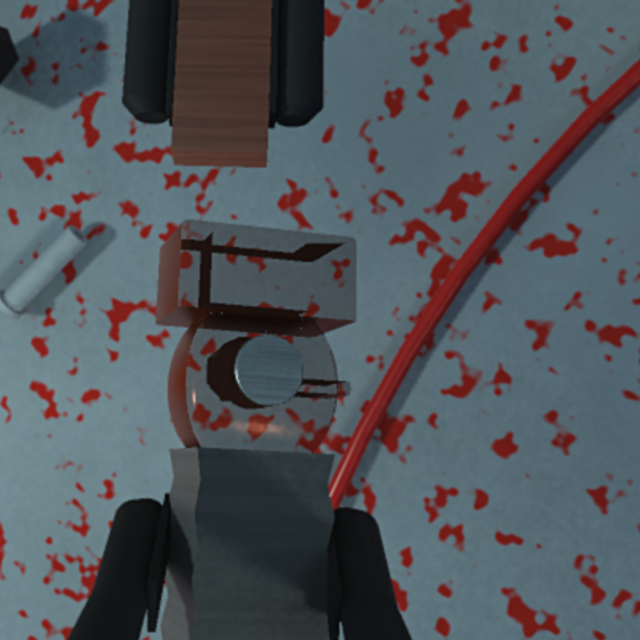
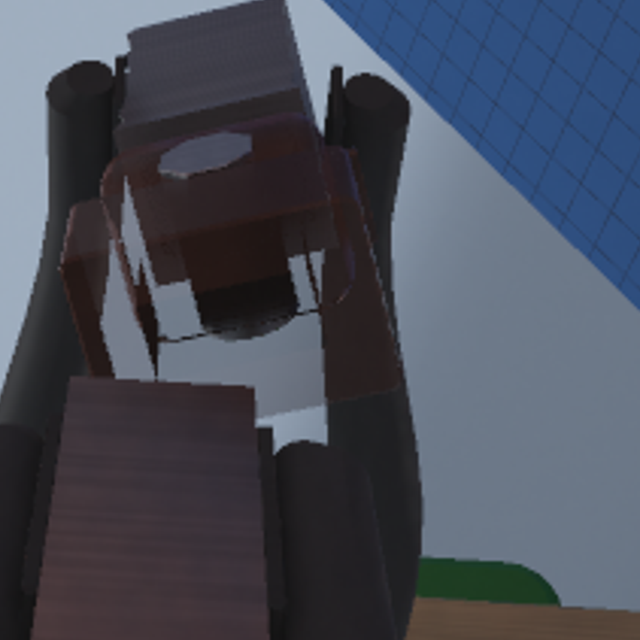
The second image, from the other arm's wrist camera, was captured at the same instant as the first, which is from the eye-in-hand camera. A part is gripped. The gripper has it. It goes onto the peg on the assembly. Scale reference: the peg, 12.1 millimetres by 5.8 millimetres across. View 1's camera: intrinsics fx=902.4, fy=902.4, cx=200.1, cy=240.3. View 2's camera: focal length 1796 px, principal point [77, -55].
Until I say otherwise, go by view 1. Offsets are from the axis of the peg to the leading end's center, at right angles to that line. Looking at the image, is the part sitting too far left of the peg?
No
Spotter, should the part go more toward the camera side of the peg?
Yes
